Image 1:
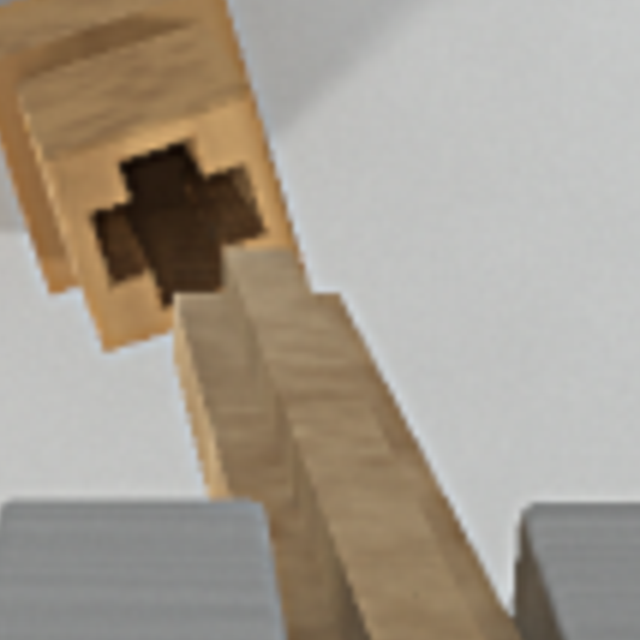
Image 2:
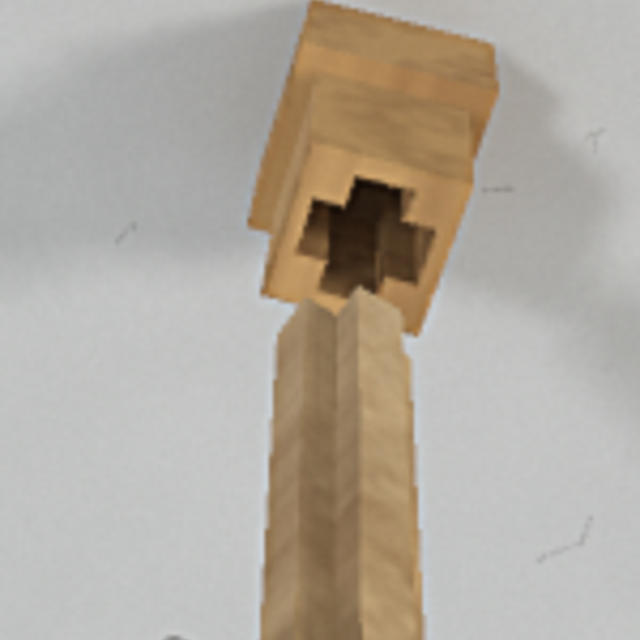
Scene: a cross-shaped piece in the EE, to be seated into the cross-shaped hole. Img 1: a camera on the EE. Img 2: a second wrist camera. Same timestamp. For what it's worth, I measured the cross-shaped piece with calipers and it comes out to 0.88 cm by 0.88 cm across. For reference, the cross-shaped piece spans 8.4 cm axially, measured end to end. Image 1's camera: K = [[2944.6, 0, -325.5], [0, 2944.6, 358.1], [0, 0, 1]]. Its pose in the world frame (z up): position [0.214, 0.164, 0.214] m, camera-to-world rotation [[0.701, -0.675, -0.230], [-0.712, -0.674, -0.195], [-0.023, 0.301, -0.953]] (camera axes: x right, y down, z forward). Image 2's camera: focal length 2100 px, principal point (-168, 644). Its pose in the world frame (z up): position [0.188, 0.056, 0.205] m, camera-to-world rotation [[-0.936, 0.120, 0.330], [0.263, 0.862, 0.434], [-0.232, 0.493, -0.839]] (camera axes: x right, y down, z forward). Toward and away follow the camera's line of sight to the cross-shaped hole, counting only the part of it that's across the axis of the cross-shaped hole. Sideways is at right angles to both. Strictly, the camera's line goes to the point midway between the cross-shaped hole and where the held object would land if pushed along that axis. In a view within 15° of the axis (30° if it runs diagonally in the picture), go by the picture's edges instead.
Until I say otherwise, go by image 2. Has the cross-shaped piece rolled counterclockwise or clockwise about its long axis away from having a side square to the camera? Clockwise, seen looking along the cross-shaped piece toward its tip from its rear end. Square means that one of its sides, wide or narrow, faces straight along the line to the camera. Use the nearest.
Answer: Clockwise
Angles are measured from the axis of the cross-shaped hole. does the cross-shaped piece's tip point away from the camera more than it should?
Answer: no
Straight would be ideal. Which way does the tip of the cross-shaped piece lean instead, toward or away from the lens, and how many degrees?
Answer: Toward the lens, 6°
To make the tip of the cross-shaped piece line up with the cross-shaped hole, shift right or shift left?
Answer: Right
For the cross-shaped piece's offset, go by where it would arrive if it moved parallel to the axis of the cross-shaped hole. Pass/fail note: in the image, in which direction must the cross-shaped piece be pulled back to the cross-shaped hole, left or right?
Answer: Right
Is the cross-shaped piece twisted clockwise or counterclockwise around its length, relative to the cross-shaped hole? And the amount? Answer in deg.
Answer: Clockwise, 17 degrees
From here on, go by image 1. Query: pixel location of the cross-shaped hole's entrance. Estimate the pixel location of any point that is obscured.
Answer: (178, 224)
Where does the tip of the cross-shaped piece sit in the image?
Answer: (255, 325)
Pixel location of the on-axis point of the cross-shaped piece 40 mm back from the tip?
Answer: (338, 542)
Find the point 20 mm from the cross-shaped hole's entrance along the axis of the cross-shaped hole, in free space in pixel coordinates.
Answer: (229, 318)
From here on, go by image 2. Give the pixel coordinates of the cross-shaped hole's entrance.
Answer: (364, 242)
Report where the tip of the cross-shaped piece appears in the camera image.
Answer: (343, 343)
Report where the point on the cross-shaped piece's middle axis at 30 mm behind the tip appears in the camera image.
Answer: (342, 578)
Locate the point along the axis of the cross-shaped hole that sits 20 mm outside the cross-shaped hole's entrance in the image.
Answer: (359, 335)
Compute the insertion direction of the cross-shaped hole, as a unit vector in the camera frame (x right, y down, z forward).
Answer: [0.23, -0.49, 0.84]
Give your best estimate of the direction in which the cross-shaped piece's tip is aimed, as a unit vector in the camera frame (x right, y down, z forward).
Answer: [0.19, -0.58, 0.79]
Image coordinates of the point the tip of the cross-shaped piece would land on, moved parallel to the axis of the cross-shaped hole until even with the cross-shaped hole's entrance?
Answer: (351, 239)
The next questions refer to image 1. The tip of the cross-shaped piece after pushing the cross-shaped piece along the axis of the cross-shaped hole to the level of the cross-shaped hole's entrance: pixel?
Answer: (195, 219)
